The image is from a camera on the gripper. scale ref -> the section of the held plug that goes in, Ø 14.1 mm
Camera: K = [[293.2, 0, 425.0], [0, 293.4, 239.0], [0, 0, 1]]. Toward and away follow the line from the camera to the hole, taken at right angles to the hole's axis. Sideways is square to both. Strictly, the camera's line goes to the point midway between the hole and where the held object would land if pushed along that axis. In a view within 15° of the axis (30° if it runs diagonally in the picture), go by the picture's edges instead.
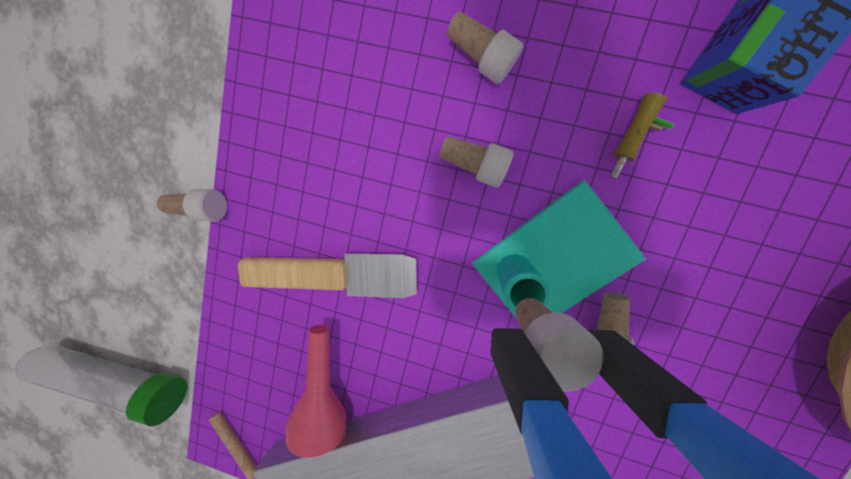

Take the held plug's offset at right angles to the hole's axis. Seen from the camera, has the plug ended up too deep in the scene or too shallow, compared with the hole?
Too deep
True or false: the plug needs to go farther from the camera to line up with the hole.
False
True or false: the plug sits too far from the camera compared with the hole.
True
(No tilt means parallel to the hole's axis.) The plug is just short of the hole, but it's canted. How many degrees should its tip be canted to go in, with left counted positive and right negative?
-7°
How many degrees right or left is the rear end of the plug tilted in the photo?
7° right.
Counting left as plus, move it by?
-2.6 mm
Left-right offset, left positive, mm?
2.6 mm
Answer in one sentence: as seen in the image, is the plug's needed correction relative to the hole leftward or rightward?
Its needed correction is rightward.
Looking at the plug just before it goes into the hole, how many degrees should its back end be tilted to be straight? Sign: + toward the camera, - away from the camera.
+4°
